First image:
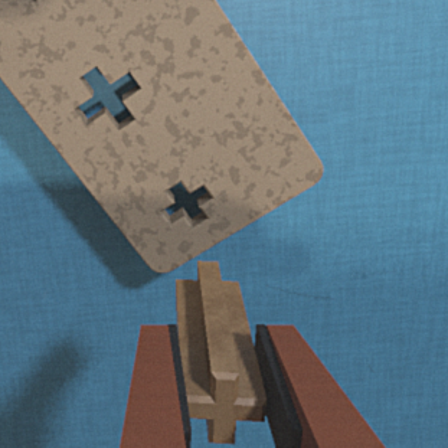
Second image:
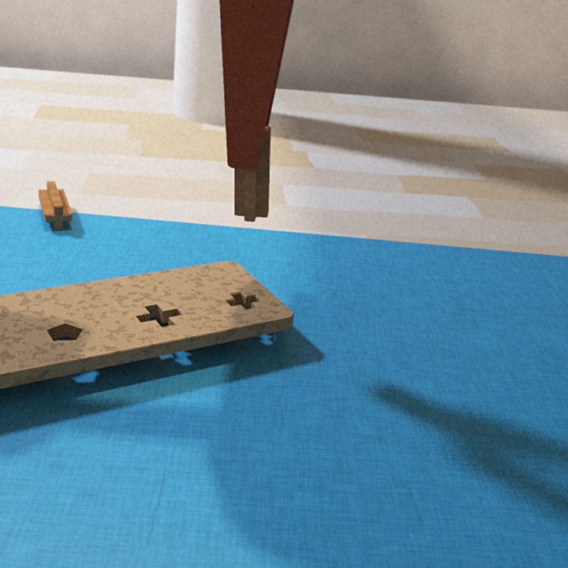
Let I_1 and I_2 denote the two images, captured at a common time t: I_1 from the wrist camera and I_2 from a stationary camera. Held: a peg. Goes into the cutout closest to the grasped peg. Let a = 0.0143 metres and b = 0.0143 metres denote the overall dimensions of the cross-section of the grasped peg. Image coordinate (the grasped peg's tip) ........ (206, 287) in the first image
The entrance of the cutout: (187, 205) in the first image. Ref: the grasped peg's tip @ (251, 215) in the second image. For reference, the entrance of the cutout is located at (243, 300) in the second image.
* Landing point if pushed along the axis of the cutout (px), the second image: (243, 300)
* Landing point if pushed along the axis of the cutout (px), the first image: (186, 205)
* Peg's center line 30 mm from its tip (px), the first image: (218, 374)

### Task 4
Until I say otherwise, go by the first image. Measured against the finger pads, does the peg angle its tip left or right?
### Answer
Right
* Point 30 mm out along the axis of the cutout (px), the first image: (200, 261)
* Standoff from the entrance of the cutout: 41.1 mm

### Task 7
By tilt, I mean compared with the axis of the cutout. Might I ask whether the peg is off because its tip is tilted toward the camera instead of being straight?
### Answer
No
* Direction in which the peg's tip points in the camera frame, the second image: [-0.03, 0.86, 0.50]

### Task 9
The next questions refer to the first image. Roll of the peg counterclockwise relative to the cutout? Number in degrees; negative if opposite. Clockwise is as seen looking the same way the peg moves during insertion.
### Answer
-35
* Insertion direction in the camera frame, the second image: [-0.10, 0.89, 0.44]

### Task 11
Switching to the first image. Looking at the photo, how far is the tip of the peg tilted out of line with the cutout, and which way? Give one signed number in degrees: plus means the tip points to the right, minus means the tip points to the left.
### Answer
3°

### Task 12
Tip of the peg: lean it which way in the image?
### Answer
Left
